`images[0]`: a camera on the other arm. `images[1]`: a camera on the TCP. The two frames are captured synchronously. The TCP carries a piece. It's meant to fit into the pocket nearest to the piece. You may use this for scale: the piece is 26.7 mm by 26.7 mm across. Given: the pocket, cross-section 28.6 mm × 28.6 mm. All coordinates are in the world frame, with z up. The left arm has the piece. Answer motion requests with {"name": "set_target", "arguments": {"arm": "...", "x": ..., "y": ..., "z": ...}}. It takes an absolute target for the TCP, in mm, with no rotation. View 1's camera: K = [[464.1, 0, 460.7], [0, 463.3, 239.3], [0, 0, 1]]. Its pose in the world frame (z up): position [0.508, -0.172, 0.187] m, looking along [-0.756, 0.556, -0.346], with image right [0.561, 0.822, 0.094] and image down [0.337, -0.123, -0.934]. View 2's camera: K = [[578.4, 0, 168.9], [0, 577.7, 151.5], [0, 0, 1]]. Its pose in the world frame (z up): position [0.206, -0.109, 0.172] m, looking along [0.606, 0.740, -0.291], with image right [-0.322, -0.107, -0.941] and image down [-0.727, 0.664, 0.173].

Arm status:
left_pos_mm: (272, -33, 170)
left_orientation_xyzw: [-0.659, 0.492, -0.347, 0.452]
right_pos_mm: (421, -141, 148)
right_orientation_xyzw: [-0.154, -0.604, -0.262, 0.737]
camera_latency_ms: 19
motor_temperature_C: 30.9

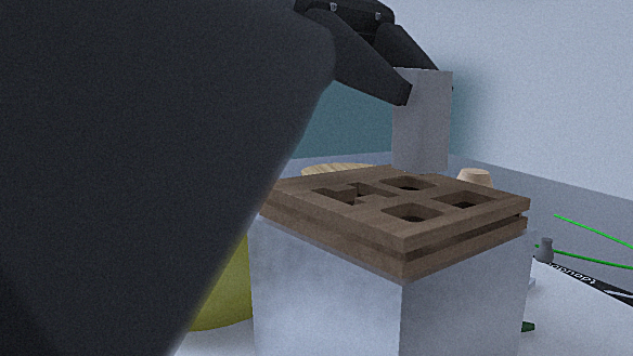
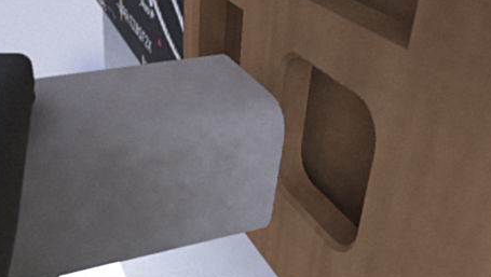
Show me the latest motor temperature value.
30.9 C

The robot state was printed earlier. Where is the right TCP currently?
(421, -141, 148)
